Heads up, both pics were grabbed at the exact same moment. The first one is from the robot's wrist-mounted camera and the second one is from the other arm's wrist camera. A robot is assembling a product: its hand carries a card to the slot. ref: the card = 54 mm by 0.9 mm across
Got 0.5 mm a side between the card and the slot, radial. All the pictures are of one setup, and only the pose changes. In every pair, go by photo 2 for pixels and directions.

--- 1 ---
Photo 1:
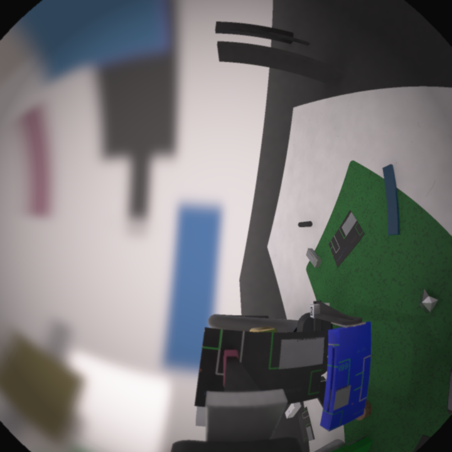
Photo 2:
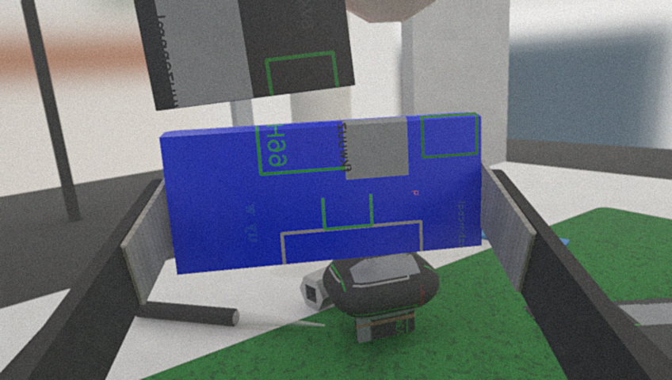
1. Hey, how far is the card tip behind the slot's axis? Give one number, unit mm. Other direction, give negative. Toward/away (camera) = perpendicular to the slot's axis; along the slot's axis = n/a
-3.6

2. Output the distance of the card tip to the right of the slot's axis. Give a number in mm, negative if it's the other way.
-15.0

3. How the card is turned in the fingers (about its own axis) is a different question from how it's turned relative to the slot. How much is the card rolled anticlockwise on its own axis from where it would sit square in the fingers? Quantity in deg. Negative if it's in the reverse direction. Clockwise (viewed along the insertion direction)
28

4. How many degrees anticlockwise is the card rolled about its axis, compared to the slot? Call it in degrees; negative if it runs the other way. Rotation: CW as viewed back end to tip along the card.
2

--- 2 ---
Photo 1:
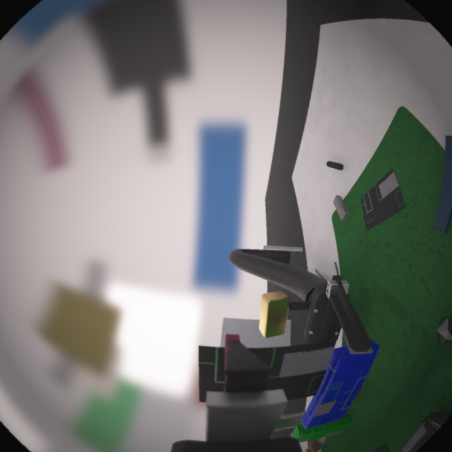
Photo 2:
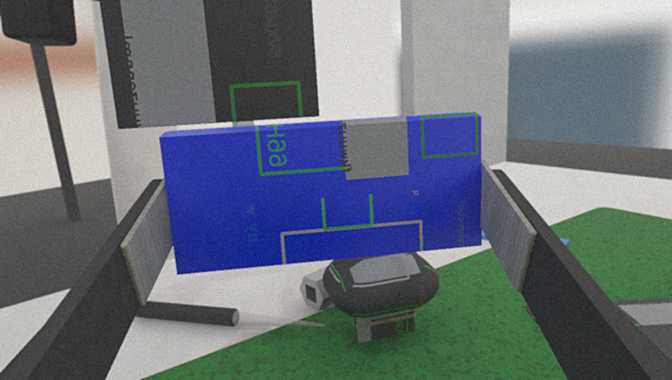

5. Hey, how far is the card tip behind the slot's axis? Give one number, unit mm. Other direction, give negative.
-1.6

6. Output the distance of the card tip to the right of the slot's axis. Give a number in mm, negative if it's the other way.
-25.8

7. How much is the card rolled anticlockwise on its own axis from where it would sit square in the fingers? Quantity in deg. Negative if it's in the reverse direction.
0

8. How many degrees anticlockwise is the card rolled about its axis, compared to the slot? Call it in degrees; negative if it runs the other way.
0

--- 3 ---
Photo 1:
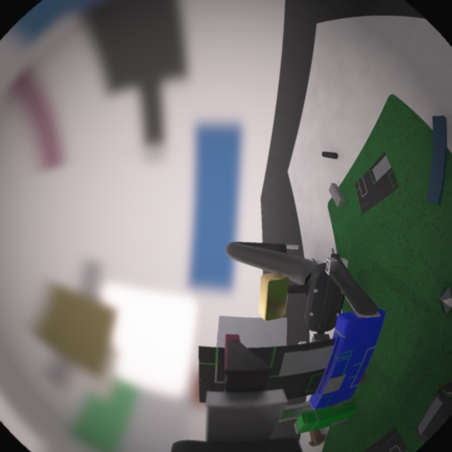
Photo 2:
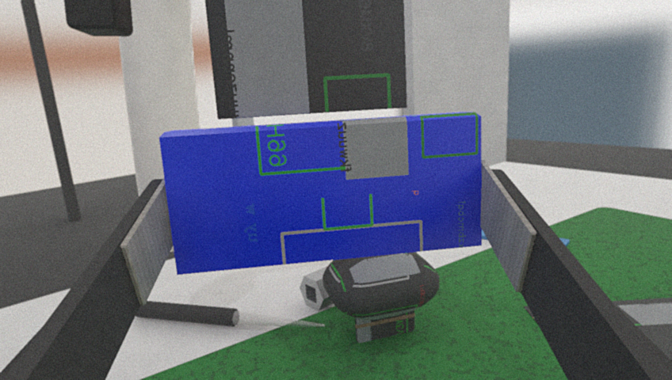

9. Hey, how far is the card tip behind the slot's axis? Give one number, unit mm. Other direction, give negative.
0.0

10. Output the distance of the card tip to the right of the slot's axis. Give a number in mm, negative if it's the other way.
0.0

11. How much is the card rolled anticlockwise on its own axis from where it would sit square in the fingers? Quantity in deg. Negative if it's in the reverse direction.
0

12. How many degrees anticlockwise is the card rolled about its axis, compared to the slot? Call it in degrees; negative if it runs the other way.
0

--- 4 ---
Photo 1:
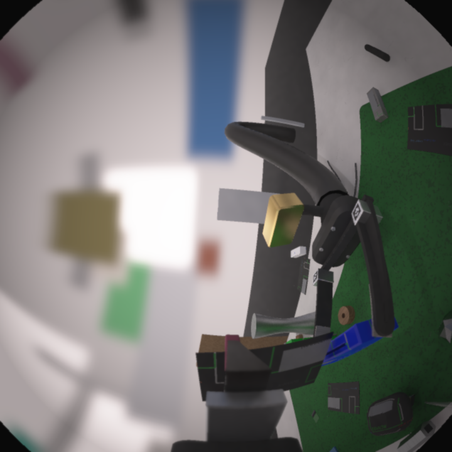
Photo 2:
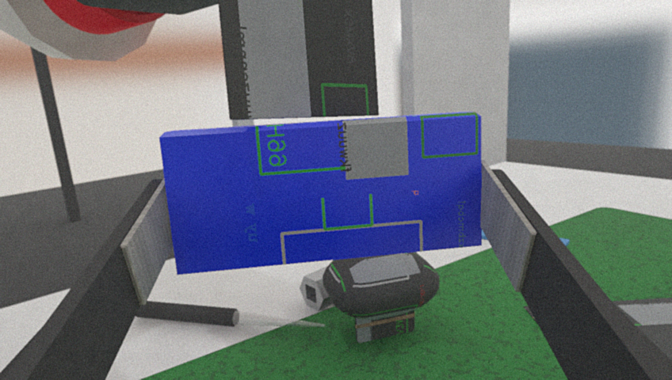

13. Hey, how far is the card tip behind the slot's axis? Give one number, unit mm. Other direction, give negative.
3.7

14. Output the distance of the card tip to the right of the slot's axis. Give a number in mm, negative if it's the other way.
-0.2

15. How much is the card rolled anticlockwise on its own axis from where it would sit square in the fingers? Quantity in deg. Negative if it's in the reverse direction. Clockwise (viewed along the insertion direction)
-7

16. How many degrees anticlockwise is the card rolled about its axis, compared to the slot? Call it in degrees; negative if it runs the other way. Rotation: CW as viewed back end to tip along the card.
34

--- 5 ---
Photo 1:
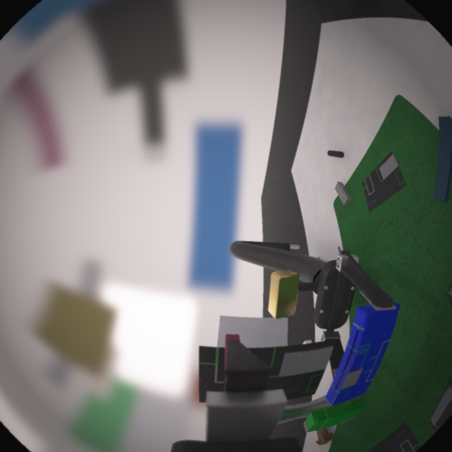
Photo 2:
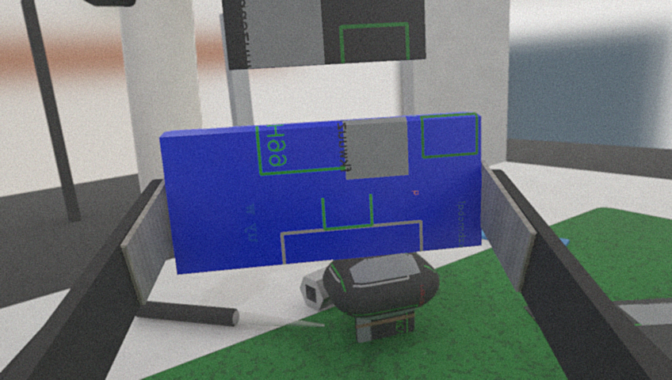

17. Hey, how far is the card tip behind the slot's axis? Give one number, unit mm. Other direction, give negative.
-3.3

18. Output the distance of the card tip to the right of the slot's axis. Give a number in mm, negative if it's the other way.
5.1

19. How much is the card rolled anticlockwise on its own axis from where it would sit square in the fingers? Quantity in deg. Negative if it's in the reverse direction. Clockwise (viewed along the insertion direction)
0

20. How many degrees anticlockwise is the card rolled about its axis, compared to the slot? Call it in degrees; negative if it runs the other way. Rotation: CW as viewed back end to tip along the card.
0
